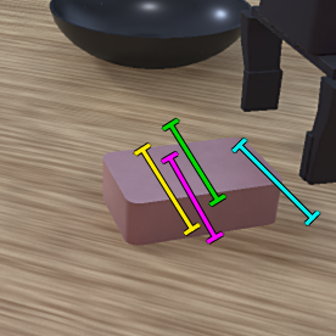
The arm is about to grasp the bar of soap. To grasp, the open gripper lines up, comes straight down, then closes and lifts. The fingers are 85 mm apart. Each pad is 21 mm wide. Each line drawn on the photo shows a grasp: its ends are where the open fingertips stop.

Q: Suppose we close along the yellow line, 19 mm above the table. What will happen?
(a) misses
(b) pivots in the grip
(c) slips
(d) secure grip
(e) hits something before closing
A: d
